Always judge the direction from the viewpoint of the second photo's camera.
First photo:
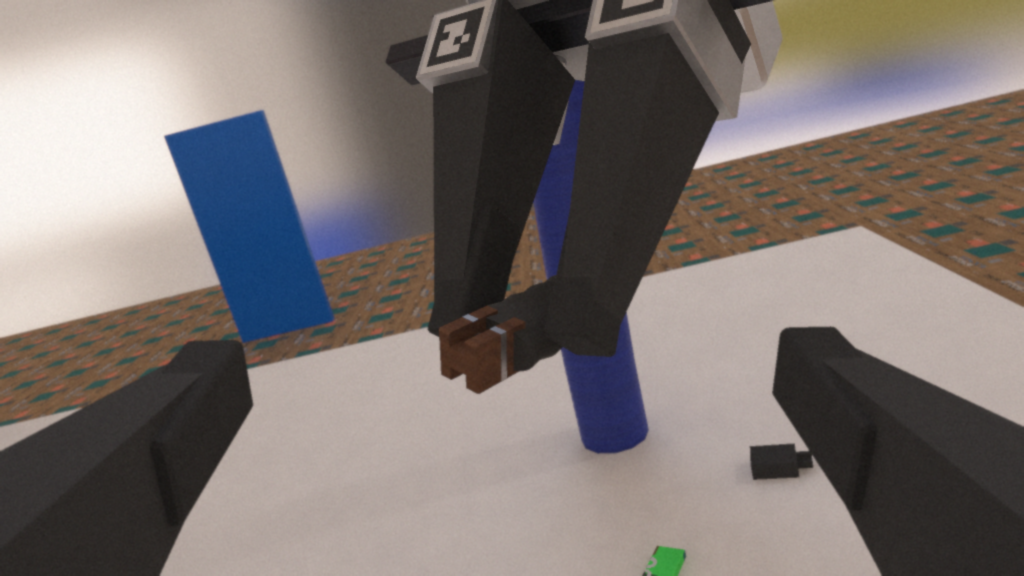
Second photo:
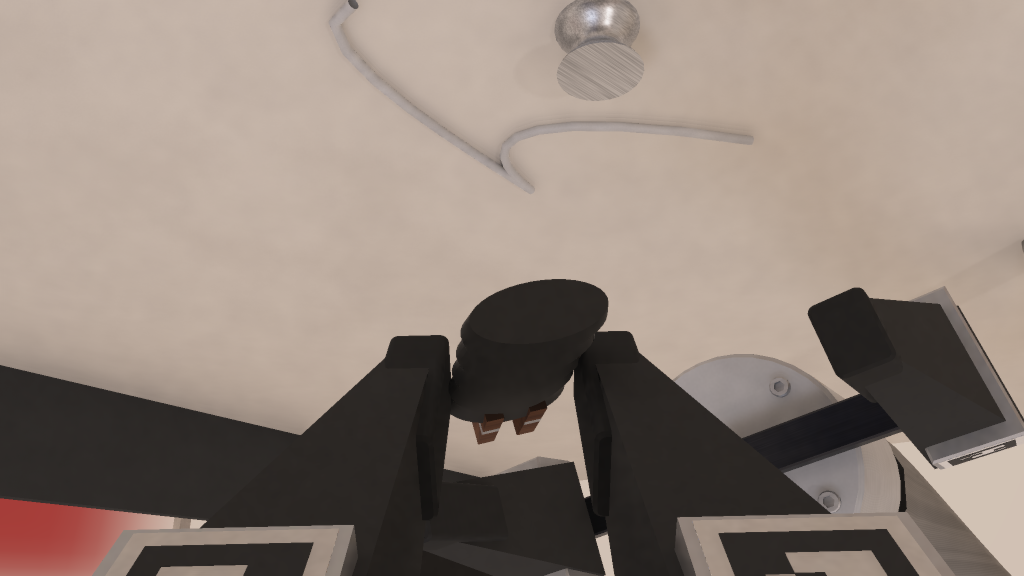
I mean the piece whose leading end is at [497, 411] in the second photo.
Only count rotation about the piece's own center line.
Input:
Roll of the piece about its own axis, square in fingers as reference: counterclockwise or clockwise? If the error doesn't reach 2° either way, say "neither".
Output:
Counterclockwise
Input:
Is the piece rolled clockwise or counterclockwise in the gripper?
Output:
Counterclockwise
